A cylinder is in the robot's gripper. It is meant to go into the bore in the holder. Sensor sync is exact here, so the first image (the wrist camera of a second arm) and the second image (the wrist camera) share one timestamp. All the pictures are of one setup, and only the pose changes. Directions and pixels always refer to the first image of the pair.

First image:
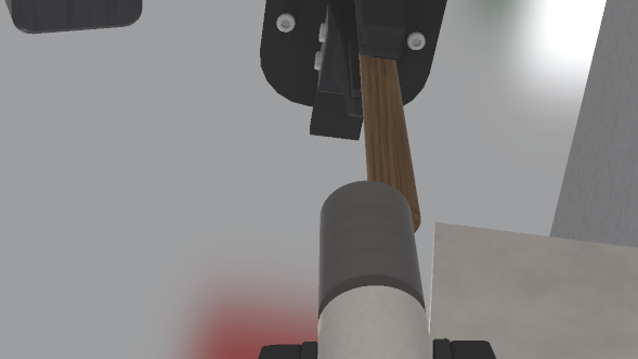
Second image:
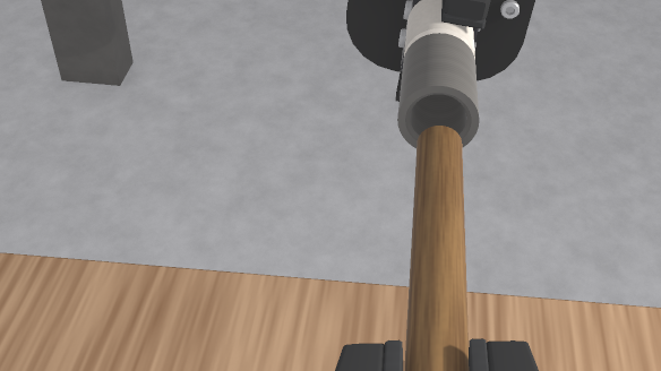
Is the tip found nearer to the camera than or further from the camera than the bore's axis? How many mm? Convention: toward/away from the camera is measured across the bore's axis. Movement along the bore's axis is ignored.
further, 1.3 mm
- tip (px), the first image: (395, 220)
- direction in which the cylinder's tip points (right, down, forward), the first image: [0.05, 0.47, -0.88]

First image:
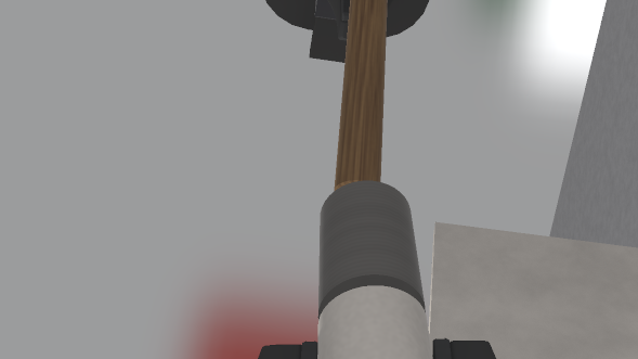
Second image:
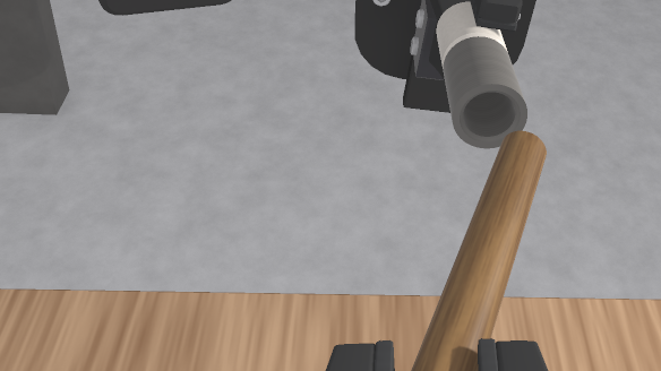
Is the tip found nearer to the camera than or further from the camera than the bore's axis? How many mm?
further, 3.7 mm
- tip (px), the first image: (357, 192)
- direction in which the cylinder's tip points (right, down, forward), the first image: [-0.04, 0.76, -0.65]

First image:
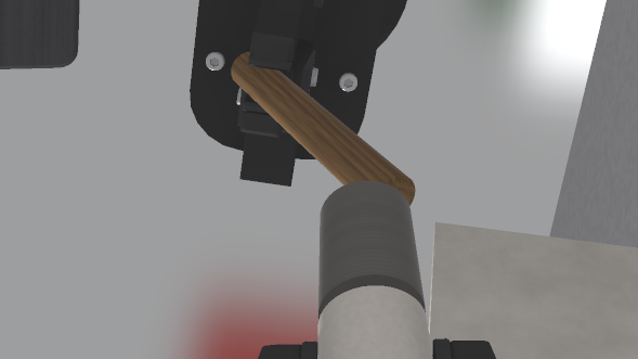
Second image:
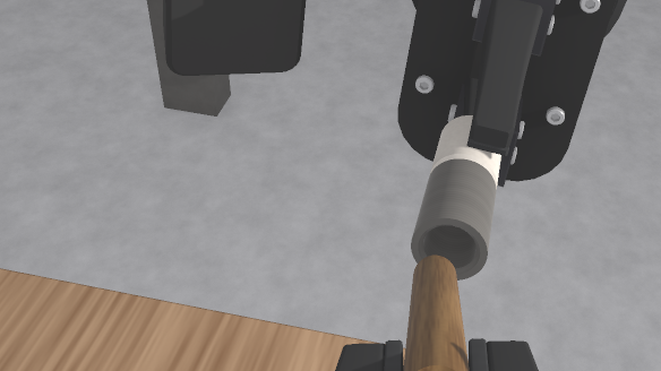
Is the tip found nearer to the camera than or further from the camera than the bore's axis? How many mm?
nearer, 1.0 mm
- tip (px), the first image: (394, 198)
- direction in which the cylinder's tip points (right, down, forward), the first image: [0.53, 0.35, -0.77]
